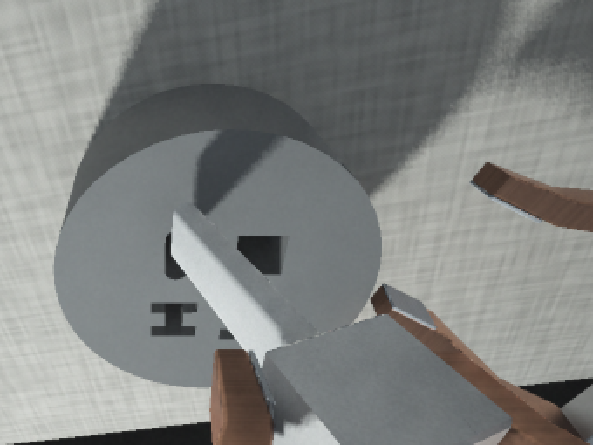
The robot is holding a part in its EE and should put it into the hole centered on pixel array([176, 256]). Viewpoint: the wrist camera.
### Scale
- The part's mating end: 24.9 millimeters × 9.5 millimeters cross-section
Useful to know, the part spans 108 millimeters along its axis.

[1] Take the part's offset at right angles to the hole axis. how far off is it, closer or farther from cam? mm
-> closer, 17.7 mm
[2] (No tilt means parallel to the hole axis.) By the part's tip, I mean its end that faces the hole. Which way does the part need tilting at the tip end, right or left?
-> Right
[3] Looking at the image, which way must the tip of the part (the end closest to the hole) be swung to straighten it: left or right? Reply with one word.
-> right
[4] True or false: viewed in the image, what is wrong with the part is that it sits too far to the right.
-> True
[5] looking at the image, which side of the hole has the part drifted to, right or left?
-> right
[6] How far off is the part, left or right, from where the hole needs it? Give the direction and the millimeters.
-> 3.3 mm right
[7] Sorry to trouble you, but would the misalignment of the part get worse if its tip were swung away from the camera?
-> No
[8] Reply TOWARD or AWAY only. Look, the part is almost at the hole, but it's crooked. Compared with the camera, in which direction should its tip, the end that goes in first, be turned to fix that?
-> AWAY
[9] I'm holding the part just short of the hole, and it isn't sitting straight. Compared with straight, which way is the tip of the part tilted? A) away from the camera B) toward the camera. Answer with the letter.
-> B
